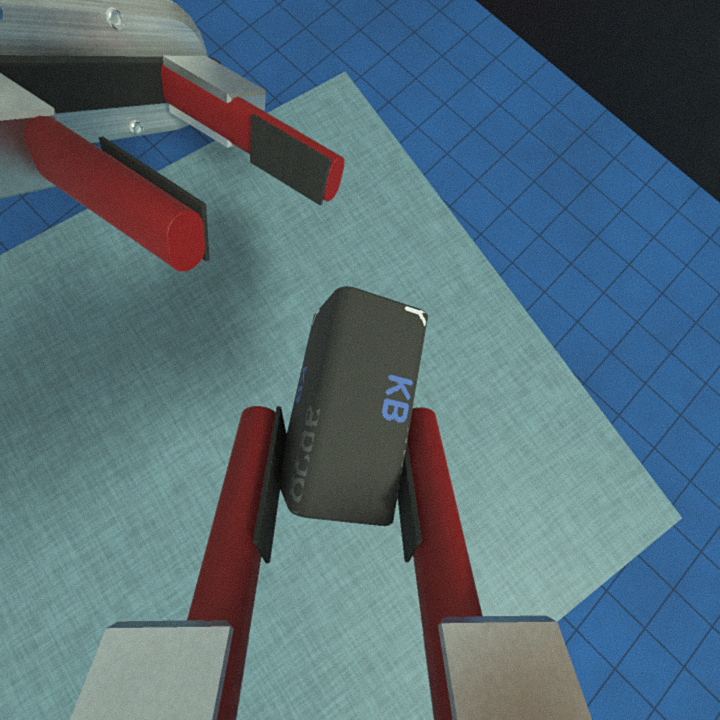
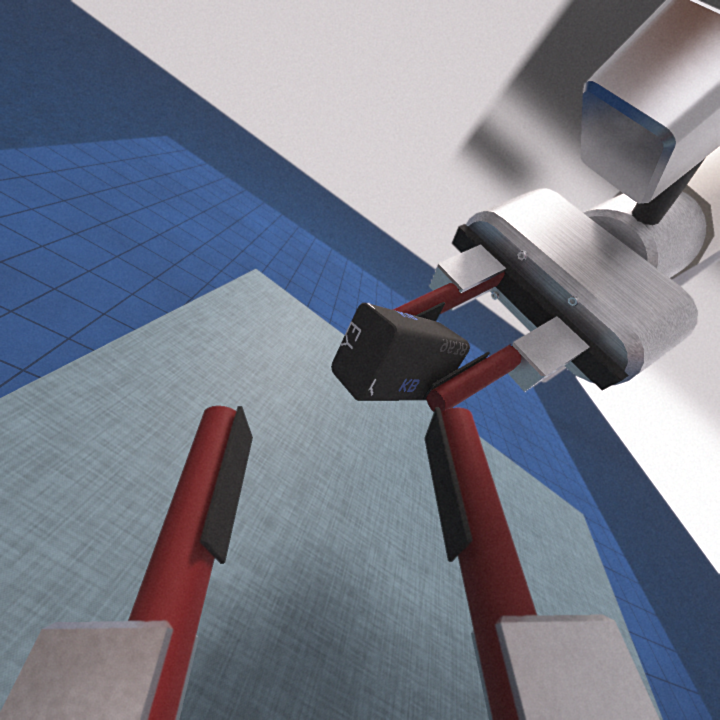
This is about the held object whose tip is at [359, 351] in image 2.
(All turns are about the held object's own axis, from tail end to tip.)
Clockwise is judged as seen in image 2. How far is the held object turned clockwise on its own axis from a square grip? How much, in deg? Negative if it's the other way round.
-16.5
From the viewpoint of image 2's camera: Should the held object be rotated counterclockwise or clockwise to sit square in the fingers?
Clockwise
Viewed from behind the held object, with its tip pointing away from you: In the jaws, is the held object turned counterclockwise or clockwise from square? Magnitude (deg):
16.5 deg clockwise
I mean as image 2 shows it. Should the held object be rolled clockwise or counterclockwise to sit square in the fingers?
Clockwise
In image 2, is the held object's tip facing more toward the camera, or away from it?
Toward
